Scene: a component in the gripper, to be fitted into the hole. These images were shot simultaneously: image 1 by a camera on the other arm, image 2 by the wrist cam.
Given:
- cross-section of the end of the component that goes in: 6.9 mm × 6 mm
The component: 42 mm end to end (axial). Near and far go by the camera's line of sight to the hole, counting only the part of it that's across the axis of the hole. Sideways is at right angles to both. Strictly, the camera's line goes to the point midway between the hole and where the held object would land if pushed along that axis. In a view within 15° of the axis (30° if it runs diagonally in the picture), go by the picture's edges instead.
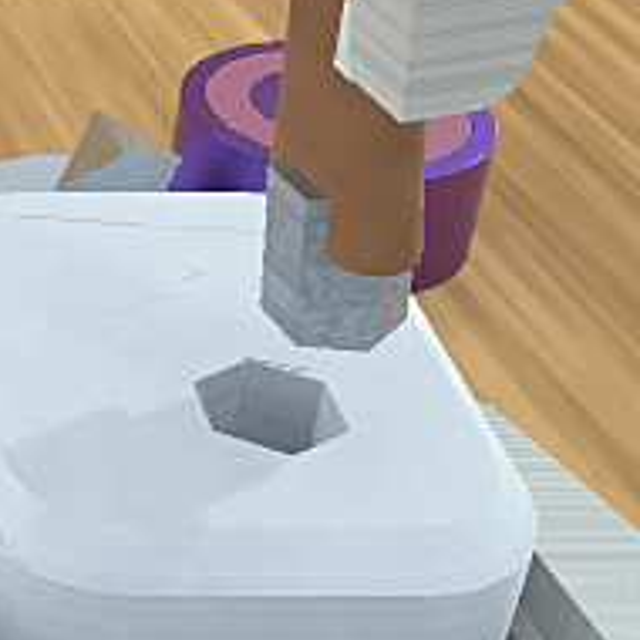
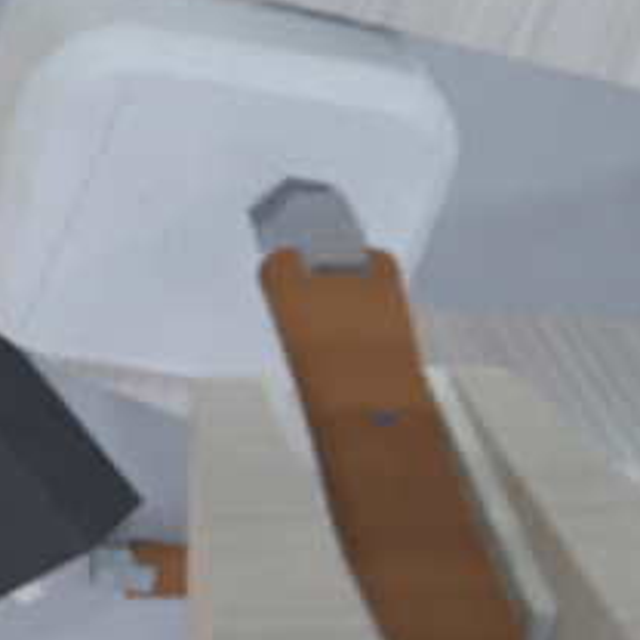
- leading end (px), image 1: (332, 316)
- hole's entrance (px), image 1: (270, 406)
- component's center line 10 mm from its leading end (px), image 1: (348, 141)
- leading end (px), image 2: (313, 224)
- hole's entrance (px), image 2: (298, 219)
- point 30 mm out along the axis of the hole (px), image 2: (413, 474)
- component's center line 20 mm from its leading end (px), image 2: (370, 415)
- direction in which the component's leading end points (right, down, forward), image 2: [0.01, -0.58, 0.81]
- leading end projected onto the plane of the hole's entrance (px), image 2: (297, 189)
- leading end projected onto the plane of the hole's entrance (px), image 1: (313, 395)
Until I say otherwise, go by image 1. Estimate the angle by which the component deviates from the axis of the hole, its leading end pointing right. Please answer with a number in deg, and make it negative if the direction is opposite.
+6.4
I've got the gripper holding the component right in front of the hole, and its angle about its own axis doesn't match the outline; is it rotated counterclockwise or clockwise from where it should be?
It's rotated 12.2° counterclockwise from where it should be.
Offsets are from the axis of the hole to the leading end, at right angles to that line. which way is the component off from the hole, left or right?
right
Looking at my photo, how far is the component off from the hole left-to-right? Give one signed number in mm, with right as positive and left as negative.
+2 mm
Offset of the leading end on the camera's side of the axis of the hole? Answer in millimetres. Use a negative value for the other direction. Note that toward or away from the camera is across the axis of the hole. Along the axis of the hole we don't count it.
-2
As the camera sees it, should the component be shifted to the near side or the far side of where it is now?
the near side
